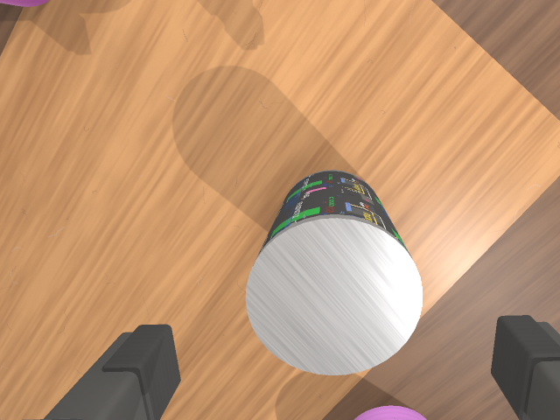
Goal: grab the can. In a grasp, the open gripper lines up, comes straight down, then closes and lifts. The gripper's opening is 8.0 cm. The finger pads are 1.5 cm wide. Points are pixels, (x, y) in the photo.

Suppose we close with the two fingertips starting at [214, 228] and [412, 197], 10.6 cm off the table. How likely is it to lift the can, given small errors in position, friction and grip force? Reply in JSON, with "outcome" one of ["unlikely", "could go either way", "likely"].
{"outcome": "unlikely"}
